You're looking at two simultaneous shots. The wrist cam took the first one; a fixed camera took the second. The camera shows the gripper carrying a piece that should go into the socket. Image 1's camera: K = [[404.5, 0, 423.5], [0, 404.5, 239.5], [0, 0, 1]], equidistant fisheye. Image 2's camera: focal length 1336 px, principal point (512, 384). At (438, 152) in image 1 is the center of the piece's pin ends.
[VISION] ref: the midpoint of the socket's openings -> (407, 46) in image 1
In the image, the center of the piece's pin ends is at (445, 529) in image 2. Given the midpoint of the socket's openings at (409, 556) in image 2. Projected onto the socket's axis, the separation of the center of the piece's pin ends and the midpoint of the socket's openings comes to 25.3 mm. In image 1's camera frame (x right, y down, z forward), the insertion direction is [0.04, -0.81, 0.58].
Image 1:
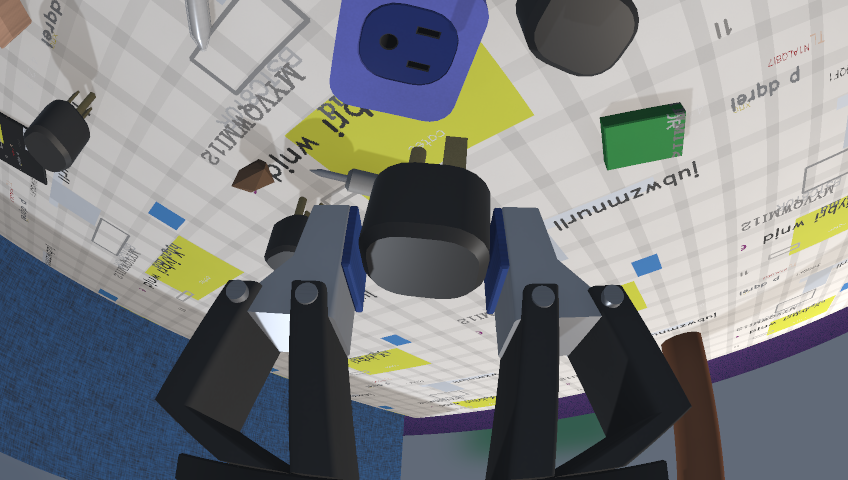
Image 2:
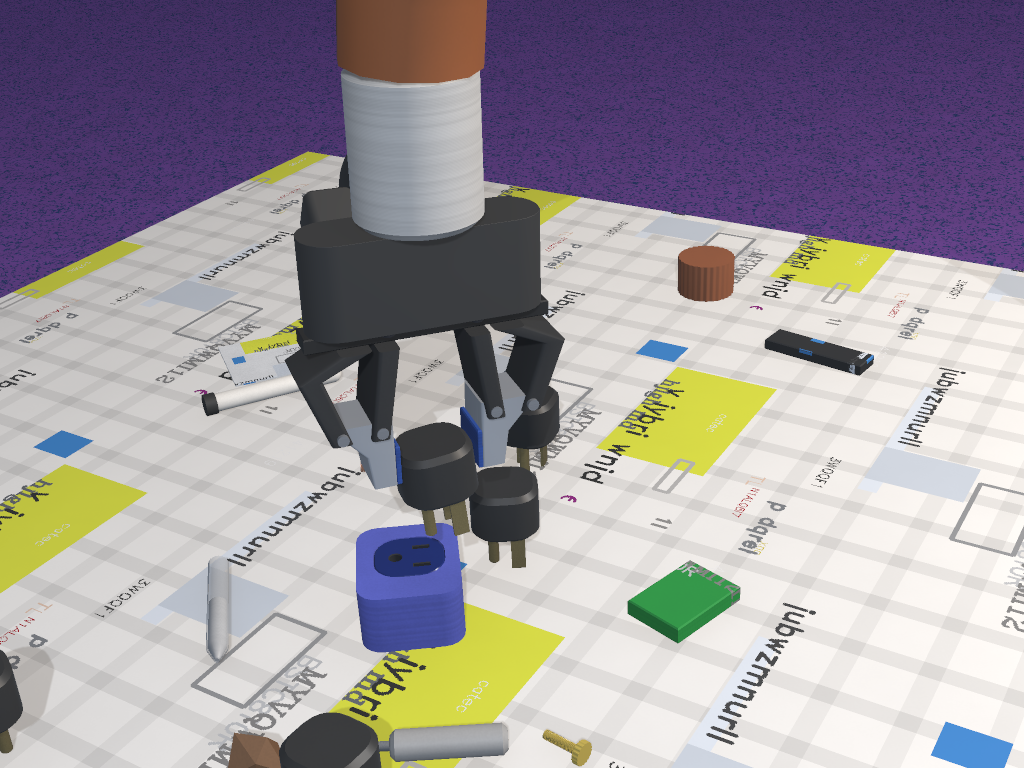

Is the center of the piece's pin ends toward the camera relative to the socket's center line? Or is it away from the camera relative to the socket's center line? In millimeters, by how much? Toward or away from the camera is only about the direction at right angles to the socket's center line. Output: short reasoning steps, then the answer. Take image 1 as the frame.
Image 1: tip at (438, 152), socket at (407, 46)
Image 2: tip at (445, 529), socket at (409, 556)
Let g be the gap along the axis, d the offset away from image 1's camera, and s the offset to the right in image 1
s ≈ 12.2 mm
In image 1 it looks 29.9 mm out along the axis: 0.46 g + 0.88 d - 0.09 s = 29.9
In image 2 it looks 9.2 mm out along the axis: 0.81 g - 0.57 d + 0.09 s = 9.2
Solving: g = 25.4 mm, d = 21.9 mm
Answer: away, 21.9 mm
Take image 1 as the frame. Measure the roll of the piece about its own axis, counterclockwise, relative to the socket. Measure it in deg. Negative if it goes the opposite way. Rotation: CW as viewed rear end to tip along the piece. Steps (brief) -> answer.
Across its tip, its midline runs from (411, 150) to (465, 155)
Matched to the socket, that would run from (412, 145) to (464, 160)
So it's rolled about 15° counterclockwise
Answer: +15
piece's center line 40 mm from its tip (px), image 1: (422, 264)
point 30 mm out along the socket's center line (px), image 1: (398, 98)
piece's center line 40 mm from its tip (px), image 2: (430, 445)
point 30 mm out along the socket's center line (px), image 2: (403, 497)
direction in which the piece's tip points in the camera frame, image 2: [0.12, 0.87, 0.48]
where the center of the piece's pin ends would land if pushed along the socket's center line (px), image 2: (449, 579)
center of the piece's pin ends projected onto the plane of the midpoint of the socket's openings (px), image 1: (439, 104)
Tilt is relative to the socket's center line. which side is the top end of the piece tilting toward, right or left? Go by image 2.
left
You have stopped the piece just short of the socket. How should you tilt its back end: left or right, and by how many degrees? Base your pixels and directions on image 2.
Right, 4°
